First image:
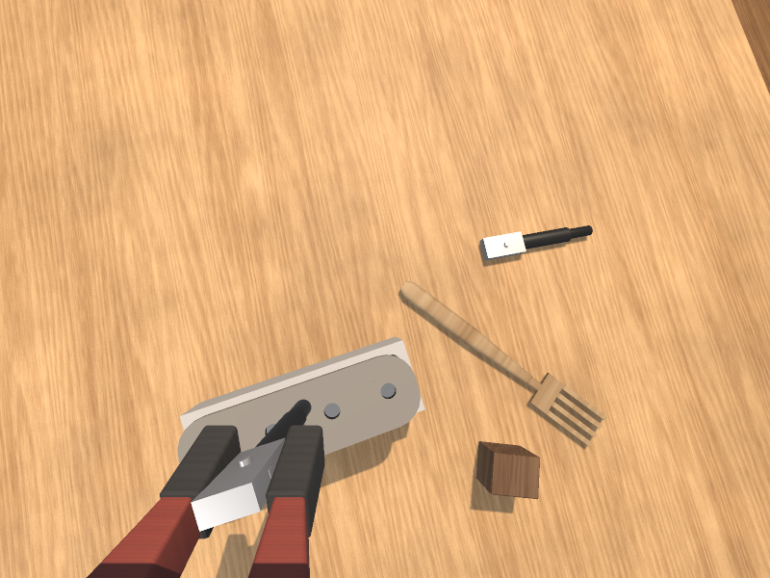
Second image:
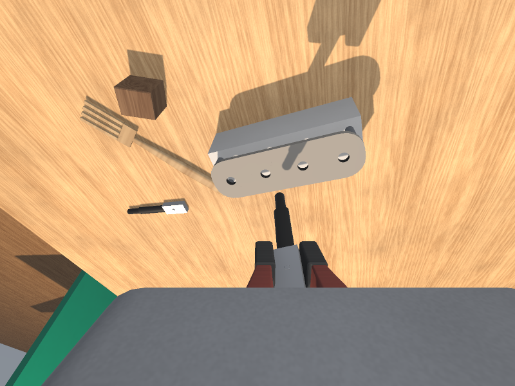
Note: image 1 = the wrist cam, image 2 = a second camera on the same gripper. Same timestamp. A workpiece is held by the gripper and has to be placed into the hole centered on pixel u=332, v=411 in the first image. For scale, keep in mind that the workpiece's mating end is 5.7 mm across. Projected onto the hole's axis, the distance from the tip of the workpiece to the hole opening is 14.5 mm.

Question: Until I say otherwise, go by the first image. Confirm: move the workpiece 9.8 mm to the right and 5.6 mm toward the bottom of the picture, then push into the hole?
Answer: No. Swing the workpiece's back end 6.8° to the right, pivoting on its tip. Then make that move, and push it straight in.
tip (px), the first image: (303, 407)
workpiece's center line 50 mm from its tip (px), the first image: (252, 472)
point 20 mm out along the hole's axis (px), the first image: (330, 427)
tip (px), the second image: (279, 196)
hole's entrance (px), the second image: (265, 173)
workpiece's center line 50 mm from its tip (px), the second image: (287, 266)
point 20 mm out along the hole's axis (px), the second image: (262, 192)
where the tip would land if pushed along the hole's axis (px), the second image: (280, 182)
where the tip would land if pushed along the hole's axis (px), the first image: (307, 397)
